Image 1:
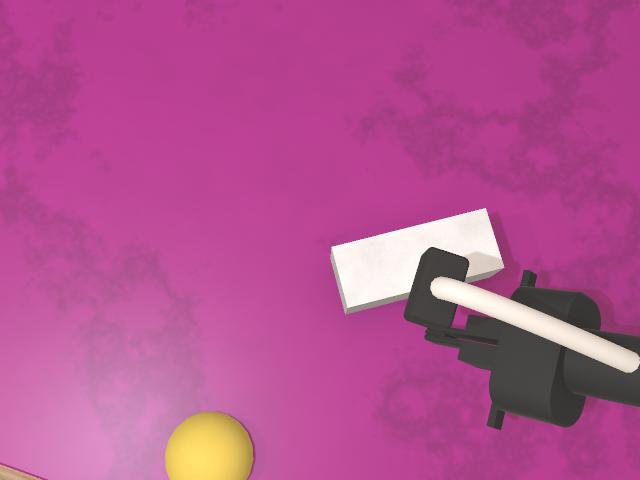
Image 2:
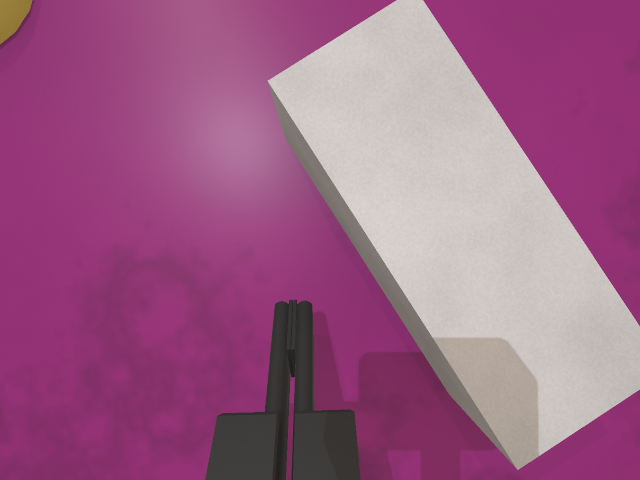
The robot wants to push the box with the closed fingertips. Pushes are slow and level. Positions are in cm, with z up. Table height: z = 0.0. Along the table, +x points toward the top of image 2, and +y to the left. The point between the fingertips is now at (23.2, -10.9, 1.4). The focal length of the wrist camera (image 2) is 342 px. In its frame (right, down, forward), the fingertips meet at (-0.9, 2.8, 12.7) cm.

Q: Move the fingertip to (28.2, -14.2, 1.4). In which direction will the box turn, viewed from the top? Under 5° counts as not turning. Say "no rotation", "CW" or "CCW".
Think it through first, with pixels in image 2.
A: The push goes from (294, 315) to (383, 182).
In image 2, it goes mostly up.
The center of mass is at (435, 229). Projected to the push's height, it's at (426, 231).
The push's line passes left of the center of mass.
Pushing up, left of the center of mass, turns it clockwise.
Answer: CW

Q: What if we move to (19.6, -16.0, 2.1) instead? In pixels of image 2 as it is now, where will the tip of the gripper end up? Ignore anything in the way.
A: (439, 422)

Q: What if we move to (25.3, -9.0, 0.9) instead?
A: (247, 260)
